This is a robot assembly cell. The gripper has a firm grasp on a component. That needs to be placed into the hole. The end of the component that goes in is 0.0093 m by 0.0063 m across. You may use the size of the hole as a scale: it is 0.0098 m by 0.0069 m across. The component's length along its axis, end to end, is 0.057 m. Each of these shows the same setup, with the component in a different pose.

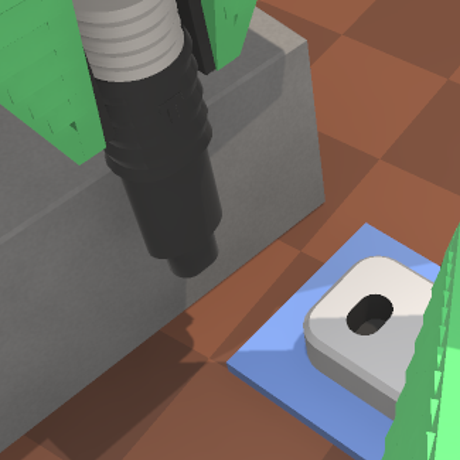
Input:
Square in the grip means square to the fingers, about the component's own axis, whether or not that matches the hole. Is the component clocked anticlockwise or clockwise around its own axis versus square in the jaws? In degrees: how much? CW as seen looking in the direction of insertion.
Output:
0 degrees

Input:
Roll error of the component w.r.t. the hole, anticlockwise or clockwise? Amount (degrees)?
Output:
clockwise, 4 degrees

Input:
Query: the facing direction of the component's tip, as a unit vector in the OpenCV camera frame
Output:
[-0.03, 0.52, 0.85]

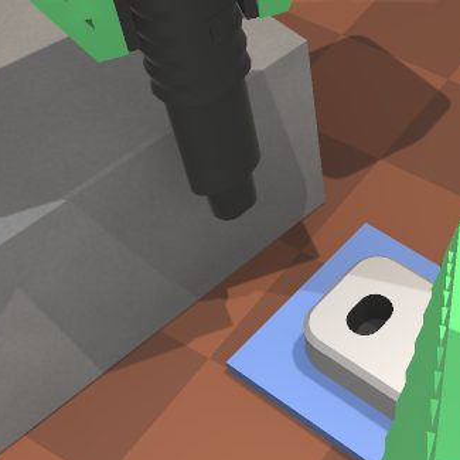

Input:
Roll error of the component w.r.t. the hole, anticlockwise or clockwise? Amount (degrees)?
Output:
clockwise, 3 degrees

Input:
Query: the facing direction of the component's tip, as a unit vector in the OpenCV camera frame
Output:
[0.02, 0.58, 0.82]

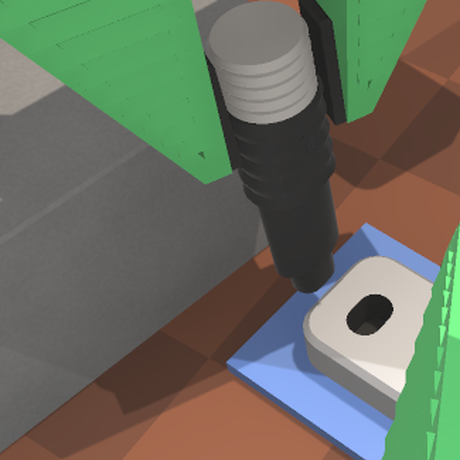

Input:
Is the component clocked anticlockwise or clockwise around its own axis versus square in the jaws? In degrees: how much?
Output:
anticlockwise, 23 degrees

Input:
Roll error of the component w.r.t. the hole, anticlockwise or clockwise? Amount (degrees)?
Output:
clockwise, 1 degree

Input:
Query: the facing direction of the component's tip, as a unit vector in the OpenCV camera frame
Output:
[0.04, 0.52, 0.85]

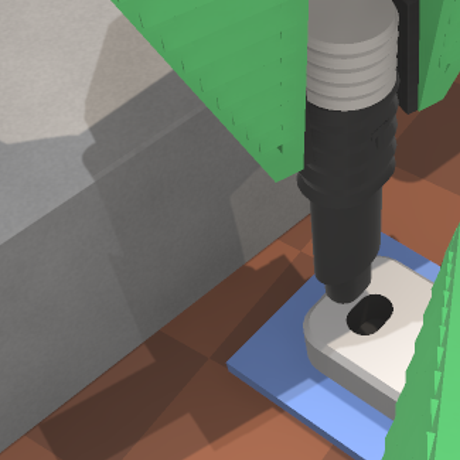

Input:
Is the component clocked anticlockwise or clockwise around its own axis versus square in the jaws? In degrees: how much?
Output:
anticlockwise, 19 degrees

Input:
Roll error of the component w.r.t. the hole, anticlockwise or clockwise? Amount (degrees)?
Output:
anticlockwise, 1 degree

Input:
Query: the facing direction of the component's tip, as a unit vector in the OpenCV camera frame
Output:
[-0.05, 0.56, 0.83]

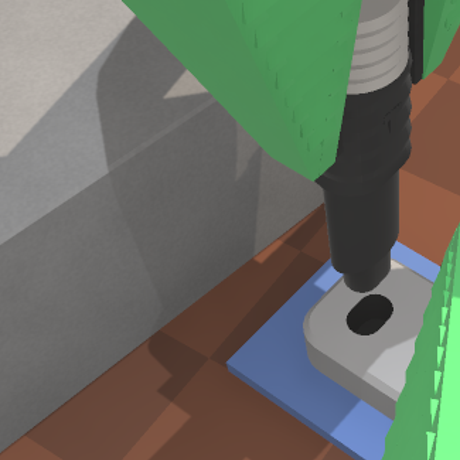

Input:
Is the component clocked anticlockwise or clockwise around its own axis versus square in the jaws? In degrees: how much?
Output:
0 degrees

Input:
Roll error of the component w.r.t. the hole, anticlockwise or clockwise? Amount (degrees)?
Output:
0 degrees

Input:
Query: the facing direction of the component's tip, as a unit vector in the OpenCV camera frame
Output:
[-0.01, 0.54, 0.84]

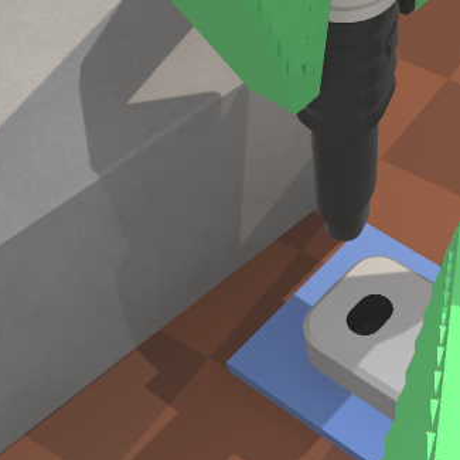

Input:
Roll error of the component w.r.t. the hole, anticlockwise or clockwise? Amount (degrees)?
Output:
anticlockwise, 19 degrees

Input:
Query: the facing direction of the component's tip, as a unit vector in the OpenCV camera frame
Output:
[-0.06, 0.49, 0.87]

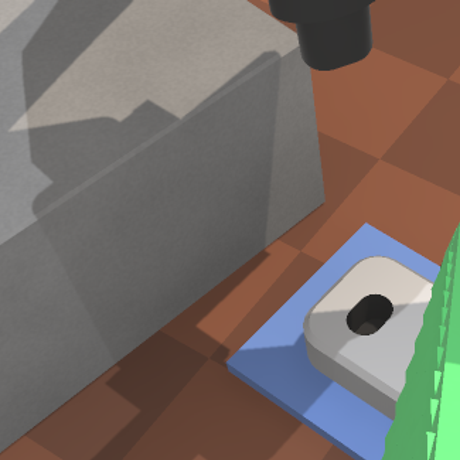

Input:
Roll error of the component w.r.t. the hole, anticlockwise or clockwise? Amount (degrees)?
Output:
clockwise, 29 degrees

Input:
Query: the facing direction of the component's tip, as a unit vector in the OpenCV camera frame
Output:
[0.03, 0.51, 0.86]

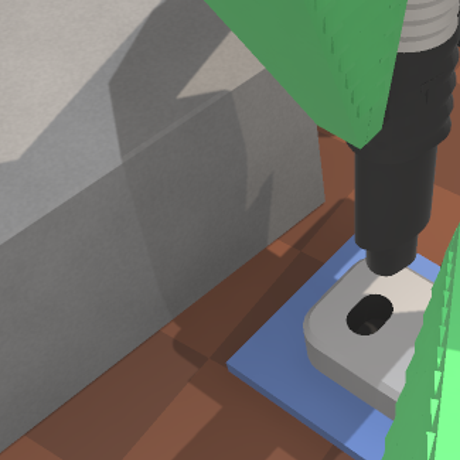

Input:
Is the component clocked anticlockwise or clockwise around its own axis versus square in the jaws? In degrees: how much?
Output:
clockwise, 12 degrees

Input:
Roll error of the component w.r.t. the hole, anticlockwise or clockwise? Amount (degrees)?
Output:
clockwise, 12 degrees

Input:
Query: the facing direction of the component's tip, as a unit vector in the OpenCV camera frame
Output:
[-0.05, 0.58, 0.81]
